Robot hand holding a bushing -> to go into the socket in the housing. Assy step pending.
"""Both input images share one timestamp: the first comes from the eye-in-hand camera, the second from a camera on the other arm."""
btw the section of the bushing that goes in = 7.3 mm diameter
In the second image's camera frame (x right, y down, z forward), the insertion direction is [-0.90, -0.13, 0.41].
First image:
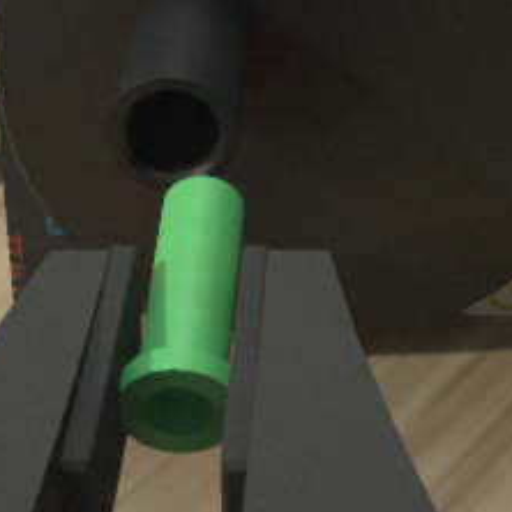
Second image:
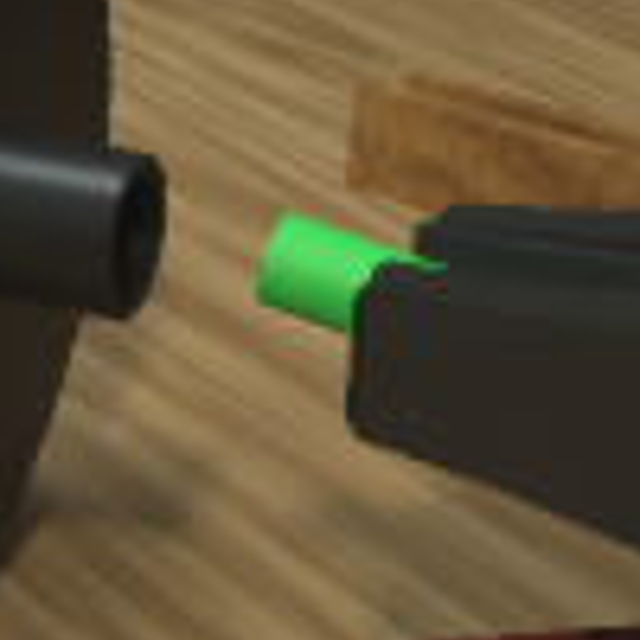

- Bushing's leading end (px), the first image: x=203, y=206
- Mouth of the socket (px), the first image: x=172, y=136
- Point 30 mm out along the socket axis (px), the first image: x=126, y=358
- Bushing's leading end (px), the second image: x=275, y=257
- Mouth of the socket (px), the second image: x=137, y=237
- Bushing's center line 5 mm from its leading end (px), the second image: x=337, y=280
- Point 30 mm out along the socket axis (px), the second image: x=528, y=310
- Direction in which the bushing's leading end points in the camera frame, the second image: [-0.88, -0.30, 0.37]
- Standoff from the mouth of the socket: 9.8 mm
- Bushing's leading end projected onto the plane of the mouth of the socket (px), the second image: x=154, y=235
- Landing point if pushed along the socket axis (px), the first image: x=213, y=144
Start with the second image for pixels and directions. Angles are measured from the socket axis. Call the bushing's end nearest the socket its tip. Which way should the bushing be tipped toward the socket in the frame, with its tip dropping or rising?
dropping
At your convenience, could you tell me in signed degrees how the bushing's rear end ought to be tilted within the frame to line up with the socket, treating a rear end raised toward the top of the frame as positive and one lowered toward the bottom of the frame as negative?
+9°
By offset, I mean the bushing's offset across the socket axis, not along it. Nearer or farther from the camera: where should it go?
nearer
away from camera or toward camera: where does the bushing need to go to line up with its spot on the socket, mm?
toward camera, 4.1 mm
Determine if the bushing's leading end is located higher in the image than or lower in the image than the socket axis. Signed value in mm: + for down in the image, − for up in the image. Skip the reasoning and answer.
-0.4
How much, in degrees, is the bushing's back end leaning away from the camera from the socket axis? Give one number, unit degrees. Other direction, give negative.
3
